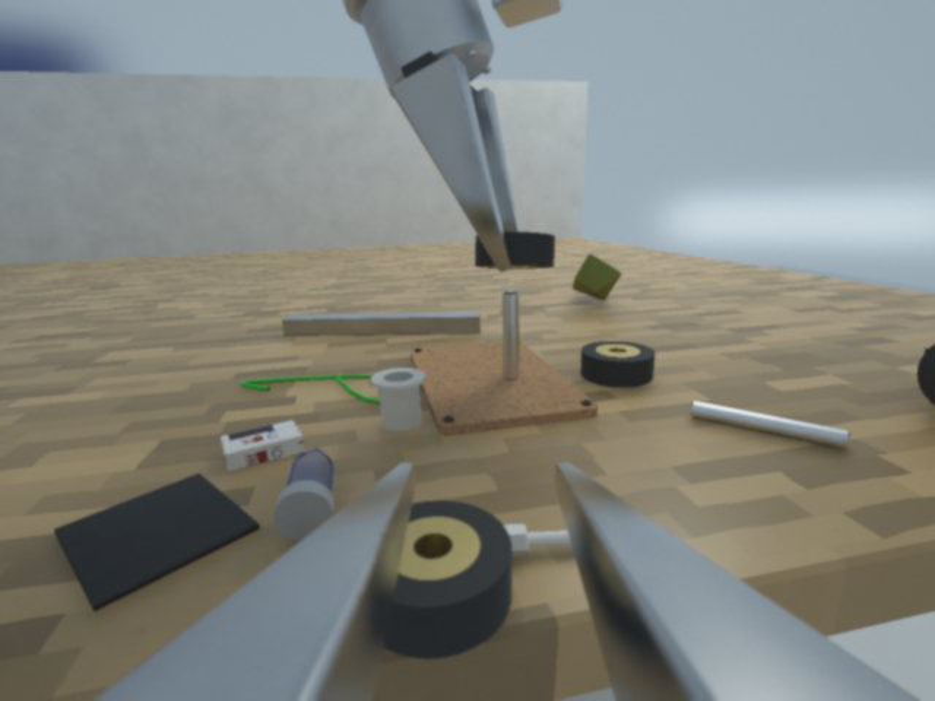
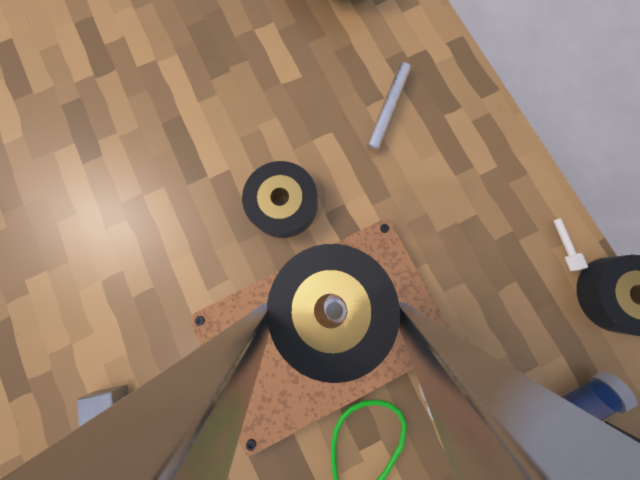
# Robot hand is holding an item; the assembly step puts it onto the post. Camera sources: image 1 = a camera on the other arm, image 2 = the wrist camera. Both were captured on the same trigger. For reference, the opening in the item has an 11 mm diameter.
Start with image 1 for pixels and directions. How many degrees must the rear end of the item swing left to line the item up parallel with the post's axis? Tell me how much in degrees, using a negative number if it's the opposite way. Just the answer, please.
2
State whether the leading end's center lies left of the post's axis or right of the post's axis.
right
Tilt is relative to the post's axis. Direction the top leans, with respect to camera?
Away from the camera.
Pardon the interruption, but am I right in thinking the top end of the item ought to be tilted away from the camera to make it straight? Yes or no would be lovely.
No
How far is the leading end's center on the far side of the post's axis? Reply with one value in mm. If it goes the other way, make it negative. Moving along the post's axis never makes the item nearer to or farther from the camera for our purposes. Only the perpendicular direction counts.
-1.5
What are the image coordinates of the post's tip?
[510, 290]
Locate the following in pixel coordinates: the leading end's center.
[514, 267]
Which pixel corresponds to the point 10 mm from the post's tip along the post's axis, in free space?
[510, 272]
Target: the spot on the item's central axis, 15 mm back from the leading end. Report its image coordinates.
[515, 239]
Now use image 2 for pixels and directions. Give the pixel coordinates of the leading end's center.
[338, 307]
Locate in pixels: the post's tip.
[334, 310]
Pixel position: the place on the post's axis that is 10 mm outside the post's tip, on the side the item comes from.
[335, 312]
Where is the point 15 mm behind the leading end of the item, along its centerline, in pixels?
[331, 310]
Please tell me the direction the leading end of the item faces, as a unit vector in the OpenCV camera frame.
[0.20, 0.17, 0.97]
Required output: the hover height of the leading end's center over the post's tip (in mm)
13.3 mm
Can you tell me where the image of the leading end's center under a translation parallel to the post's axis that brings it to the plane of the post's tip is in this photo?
[337, 305]
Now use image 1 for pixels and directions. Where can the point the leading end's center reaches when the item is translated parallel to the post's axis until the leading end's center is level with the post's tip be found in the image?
[514, 291]
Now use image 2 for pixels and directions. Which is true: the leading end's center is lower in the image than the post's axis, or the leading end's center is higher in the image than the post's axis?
higher
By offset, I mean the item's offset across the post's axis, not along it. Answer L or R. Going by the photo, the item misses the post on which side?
R
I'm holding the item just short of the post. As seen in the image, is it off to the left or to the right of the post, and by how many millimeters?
To the right, 1.2 mm
